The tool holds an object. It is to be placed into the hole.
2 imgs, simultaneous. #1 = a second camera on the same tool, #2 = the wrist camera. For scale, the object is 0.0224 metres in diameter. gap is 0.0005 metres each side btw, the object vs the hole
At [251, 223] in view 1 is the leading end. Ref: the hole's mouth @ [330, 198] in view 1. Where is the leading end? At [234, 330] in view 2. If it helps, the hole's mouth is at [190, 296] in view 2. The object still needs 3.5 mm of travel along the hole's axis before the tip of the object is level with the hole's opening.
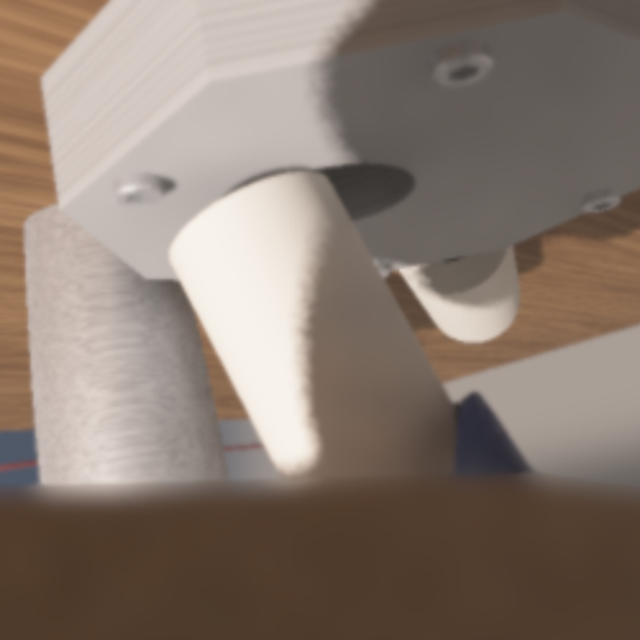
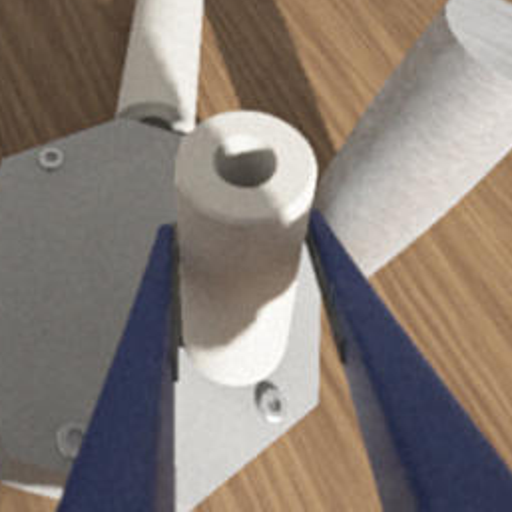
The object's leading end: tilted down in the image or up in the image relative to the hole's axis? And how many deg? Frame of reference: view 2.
down, 2°

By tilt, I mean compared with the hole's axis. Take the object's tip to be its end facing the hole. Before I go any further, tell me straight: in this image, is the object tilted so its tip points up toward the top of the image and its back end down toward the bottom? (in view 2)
No

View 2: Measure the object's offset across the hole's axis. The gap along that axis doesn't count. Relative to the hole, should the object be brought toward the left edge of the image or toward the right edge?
It should be brought toward the left edge.

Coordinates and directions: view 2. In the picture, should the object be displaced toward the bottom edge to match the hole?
No

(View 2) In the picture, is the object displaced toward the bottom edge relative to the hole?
Yes

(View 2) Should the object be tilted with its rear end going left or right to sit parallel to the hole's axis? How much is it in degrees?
right, 17°

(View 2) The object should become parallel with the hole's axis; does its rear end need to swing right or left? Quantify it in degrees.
right, 17°
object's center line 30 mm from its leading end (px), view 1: [363, 430]
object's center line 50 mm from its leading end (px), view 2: [243, 189]
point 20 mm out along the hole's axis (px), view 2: [218, 252]
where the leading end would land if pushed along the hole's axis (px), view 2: [229, 337]
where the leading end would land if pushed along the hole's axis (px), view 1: [247, 197]
